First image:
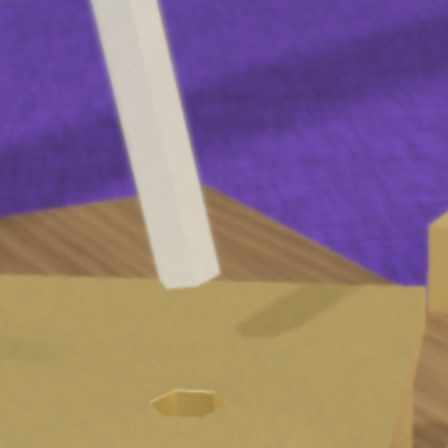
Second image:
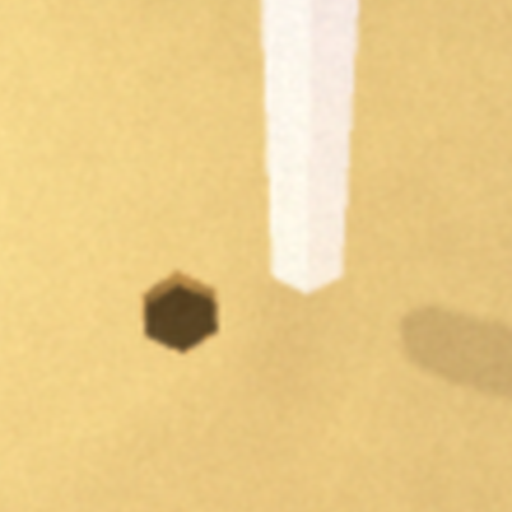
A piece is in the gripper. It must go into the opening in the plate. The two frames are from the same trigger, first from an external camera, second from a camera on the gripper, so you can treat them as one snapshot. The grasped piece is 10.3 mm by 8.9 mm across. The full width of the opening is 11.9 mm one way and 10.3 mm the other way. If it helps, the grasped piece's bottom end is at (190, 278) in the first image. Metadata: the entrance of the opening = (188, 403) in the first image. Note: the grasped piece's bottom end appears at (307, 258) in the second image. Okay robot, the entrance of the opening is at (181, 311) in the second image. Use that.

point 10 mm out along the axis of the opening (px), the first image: (186, 342)
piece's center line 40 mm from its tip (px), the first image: (132, 36)
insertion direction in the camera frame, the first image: [0.04, 0.94, 0.33]
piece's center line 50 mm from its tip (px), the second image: (309, 44)
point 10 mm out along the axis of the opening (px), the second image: (180, 294)
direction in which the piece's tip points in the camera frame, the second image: [0.00, 0.33, 0.94]
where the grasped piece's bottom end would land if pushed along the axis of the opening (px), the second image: (299, 286)
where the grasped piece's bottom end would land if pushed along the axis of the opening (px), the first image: (193, 363)
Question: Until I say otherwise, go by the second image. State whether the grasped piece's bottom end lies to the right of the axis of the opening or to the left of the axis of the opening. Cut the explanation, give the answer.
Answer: right
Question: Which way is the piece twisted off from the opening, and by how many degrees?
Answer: Clockwise, 6°
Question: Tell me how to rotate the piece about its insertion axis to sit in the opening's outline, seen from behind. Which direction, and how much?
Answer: Counterclockwise, 6 degrees
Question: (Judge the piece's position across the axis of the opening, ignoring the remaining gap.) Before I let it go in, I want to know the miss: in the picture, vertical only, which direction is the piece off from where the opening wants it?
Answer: Up
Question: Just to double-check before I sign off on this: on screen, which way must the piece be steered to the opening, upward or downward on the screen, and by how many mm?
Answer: Downward, 3.9 mm
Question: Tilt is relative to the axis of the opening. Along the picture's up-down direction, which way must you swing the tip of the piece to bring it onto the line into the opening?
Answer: Upward
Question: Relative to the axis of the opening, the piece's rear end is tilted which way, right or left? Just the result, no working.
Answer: left
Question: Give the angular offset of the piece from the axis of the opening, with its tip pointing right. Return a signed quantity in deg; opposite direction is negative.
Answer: 4
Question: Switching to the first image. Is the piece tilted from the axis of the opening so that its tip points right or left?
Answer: right
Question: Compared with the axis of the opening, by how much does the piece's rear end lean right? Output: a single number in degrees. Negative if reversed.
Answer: -11
